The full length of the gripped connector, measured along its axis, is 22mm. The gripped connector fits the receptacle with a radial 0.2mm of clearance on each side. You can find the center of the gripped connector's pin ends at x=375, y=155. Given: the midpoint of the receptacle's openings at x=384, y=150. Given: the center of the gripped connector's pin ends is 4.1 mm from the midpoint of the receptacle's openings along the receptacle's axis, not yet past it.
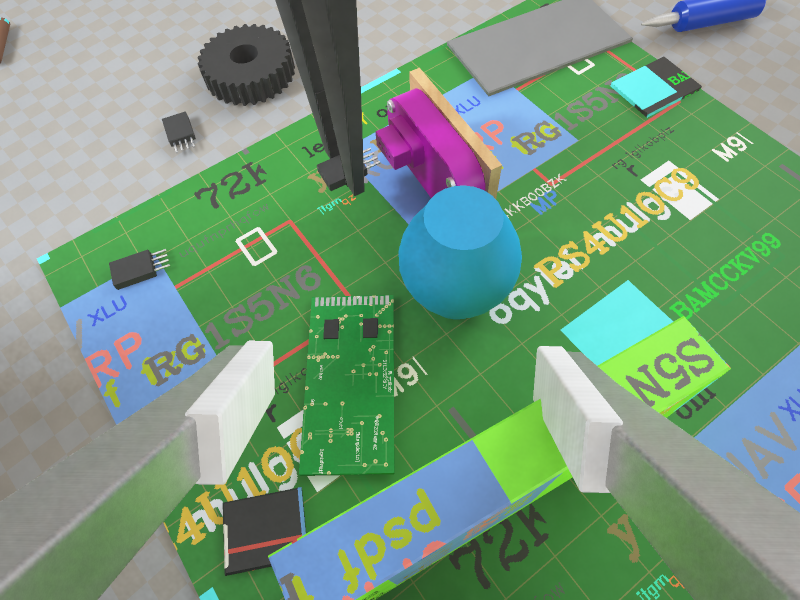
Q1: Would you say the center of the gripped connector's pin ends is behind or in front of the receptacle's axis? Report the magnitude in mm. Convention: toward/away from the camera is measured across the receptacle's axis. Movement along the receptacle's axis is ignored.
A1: 0.0 mm
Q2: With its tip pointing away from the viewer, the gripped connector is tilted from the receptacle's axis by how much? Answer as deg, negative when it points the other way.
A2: 0
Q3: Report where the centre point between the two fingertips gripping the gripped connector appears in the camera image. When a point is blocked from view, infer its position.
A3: x=344, y=173
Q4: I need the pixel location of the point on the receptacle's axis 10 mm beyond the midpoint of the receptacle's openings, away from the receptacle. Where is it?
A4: x=361, y=161
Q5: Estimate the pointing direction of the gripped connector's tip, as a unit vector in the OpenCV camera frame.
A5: [0.88, -0.44, 0.20]
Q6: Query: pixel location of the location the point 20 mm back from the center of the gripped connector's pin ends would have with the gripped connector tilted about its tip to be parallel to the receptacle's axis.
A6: x=327, y=176
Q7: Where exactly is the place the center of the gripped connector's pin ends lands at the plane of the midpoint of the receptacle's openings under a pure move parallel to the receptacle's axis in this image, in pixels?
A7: x=384, y=151
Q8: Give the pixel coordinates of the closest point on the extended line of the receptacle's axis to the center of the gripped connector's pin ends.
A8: x=375, y=155
